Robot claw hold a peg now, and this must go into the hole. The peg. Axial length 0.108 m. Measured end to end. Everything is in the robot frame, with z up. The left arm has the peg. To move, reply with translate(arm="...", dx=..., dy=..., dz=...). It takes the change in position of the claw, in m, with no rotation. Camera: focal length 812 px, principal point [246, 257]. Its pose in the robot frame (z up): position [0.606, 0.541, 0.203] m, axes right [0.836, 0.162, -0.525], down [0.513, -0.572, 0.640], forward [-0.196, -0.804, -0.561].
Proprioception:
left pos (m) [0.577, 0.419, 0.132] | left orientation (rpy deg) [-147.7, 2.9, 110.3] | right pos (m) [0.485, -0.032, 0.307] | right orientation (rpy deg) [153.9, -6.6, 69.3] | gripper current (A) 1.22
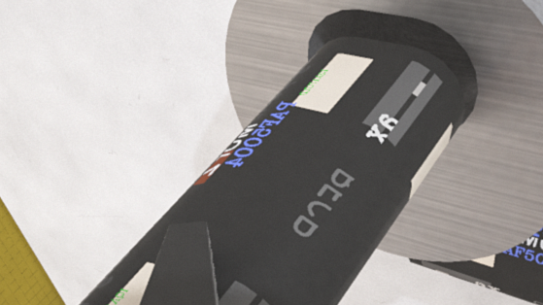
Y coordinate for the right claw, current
-0.032 m

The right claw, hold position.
translate(arm="right", dx=0.000, dy=0.000, dz=0.000)

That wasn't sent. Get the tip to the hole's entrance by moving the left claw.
translate(arm="left", dx=-0.002, dy=-0.001, dz=-0.007)
